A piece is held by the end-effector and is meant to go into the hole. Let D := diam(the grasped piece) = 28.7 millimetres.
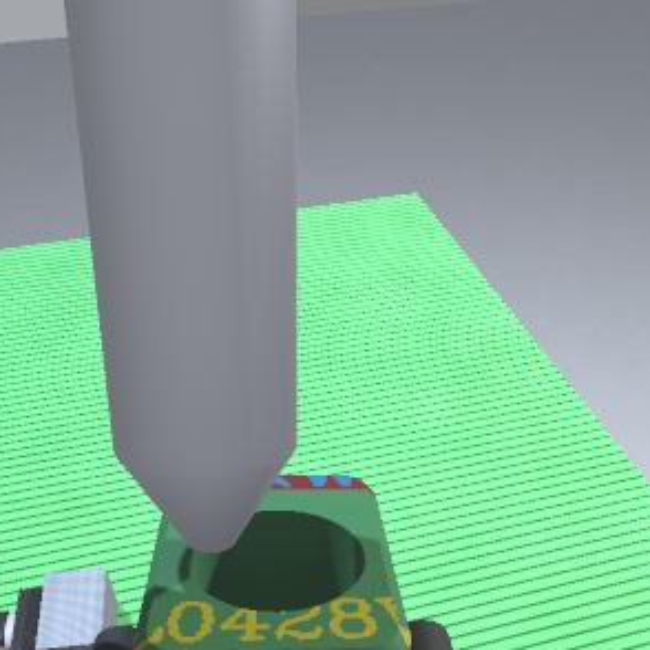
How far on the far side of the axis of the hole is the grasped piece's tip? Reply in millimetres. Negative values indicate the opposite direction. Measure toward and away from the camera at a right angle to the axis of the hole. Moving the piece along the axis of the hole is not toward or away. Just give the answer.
2

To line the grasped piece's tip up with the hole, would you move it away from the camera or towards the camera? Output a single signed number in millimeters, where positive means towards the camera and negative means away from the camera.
2

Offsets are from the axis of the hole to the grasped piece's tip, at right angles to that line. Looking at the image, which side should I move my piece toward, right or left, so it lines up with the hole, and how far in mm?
Right, 11 mm

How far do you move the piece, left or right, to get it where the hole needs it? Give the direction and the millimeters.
11 mm right

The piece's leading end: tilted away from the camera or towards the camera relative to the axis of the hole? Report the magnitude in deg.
Towards, 8°

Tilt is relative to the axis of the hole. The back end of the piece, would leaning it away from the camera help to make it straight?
No
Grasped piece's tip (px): (211, 542)
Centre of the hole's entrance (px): (276, 556)
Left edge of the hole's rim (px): (187, 559)
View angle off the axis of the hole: 55°
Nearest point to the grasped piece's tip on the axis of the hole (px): (276, 547)
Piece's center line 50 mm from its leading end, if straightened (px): (191, 225)
